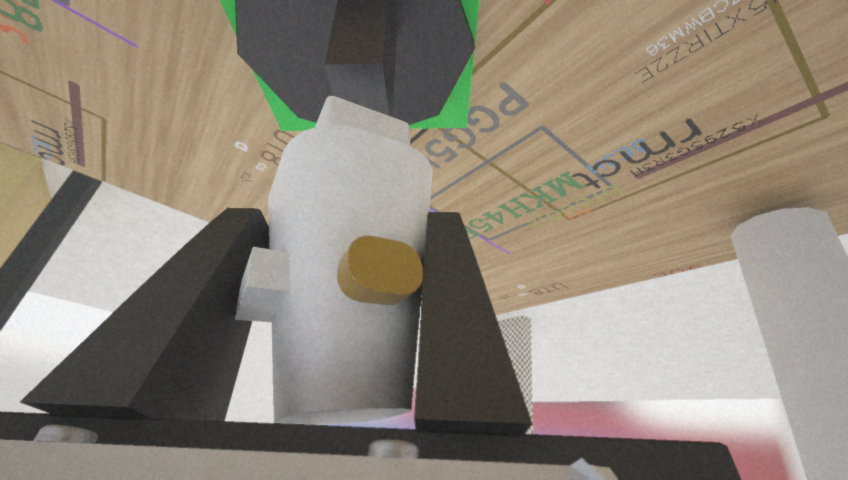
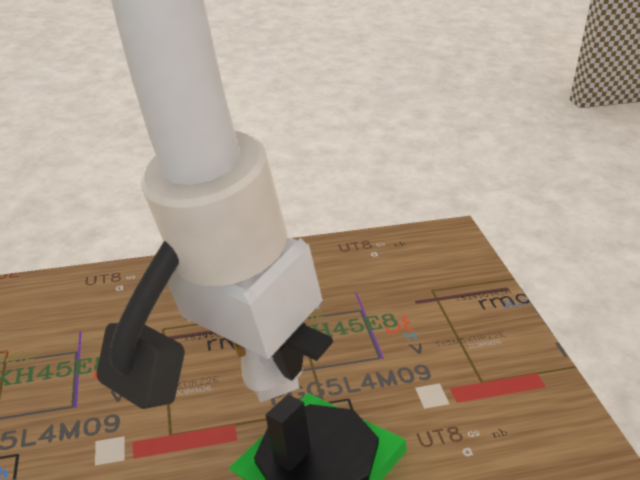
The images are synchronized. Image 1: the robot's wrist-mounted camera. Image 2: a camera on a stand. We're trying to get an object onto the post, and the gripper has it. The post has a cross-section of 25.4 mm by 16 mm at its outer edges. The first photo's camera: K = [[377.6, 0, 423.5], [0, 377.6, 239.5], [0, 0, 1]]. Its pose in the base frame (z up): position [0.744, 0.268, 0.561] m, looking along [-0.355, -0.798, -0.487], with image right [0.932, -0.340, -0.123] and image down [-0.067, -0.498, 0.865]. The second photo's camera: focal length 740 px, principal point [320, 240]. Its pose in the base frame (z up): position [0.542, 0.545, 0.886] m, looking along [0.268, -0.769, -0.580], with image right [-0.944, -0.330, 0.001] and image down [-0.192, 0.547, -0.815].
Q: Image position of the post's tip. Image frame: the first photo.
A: [361, 101]
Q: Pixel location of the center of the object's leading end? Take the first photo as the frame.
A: [349, 149]
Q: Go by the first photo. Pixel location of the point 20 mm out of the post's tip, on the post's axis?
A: [355, 151]
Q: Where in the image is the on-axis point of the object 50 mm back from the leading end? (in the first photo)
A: [343, 343]
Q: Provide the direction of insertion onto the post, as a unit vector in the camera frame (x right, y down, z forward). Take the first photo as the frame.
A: [0.00, -0.87, 0.49]
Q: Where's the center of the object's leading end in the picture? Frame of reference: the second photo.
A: [275, 387]
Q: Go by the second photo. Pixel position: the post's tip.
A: [284, 408]
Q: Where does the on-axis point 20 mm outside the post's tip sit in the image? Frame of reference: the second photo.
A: [281, 387]
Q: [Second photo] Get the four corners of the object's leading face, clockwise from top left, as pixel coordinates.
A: [252, 386], [290, 372], [300, 388], [260, 403]
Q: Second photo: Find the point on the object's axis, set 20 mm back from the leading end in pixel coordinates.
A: [270, 365]
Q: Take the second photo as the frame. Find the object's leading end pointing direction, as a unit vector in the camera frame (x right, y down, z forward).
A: [0.15, 0.87, 0.47]
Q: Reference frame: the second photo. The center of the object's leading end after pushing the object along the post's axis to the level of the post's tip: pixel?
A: [280, 412]
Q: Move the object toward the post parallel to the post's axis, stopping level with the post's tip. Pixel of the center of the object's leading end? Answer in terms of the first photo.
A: [357, 86]
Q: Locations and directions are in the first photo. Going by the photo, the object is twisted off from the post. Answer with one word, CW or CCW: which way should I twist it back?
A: CCW
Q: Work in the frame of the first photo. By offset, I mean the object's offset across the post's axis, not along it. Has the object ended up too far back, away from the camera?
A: No
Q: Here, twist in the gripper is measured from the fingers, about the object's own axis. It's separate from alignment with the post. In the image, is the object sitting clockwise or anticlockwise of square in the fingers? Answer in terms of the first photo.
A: clockwise
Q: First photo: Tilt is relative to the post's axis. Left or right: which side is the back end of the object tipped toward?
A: Right
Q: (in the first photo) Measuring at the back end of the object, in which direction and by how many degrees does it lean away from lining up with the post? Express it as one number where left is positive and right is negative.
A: -4°
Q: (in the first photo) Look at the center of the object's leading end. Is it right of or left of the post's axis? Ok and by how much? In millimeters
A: Left, 1.5 mm
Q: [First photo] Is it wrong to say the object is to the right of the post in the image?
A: Yes
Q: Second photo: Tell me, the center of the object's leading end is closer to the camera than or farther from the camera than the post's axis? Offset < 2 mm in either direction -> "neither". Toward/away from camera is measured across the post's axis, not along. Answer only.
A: Closer
